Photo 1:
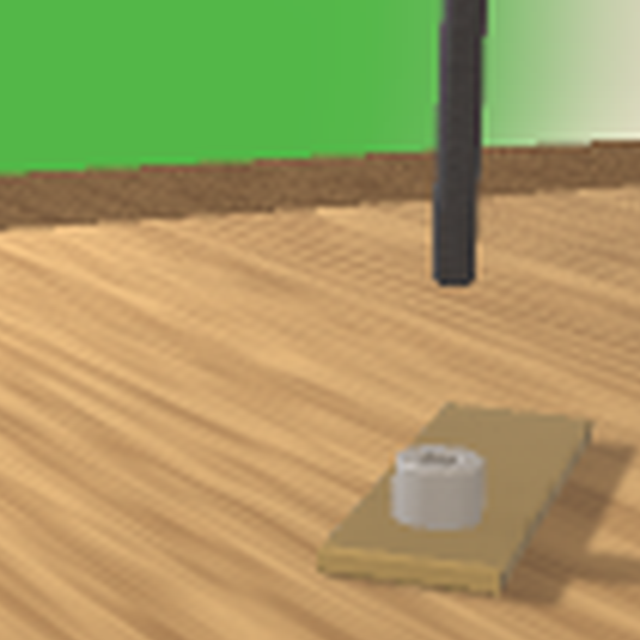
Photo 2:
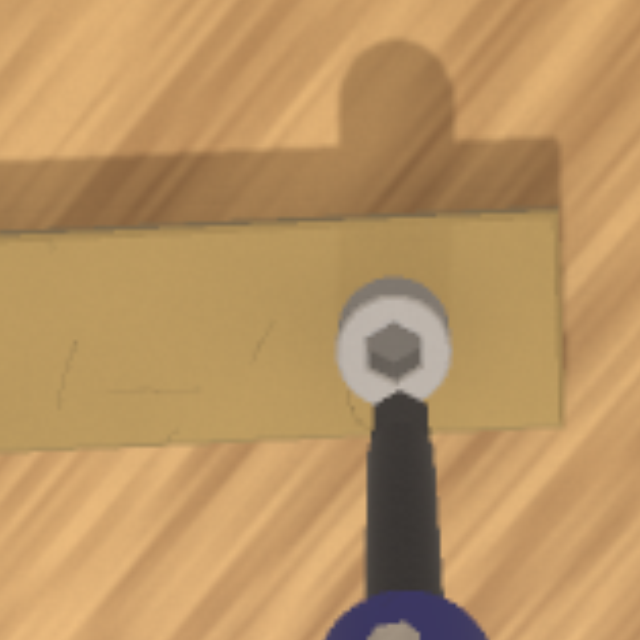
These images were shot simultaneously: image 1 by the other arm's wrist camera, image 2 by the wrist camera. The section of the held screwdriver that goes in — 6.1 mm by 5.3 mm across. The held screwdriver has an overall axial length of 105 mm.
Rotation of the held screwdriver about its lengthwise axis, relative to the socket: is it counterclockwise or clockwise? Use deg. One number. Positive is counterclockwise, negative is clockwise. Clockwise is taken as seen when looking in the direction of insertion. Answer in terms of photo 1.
-1
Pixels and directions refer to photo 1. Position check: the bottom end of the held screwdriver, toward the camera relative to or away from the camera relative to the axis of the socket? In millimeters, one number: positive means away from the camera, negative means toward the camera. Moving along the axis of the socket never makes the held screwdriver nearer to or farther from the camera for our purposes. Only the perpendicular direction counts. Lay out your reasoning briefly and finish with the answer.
Photo 1: tip at (453, 282), socket at (440, 457)
Photo 2: tip at (400, 419), socket at (393, 352)
Let g be the gap along the axis, d the offset away from photo 1's camera, and s the offset to the right in photo 1
s ≈ 0.3 mm
In photo 1 it looks 23.8 mm out along the axis: 0.96 g + 0.28 d = 23.8
In photo 2 it looks 0.6 mm across the axis (right is positive): -0.97 d - 0.23 s = 0.6
Solving: g = 25.0 mm, d = -0.7 mm
=> -0.7
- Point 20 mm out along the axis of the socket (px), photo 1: (448, 317)
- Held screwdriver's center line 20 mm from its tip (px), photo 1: (458, 136)
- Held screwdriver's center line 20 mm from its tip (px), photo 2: (401, 493)
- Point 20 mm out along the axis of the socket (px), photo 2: (394, 408)
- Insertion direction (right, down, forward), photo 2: [-0.02, -0.16, 0.99]
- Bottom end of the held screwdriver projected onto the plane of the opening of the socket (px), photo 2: (399, 348)
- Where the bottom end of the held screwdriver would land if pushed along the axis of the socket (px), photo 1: (442, 459)
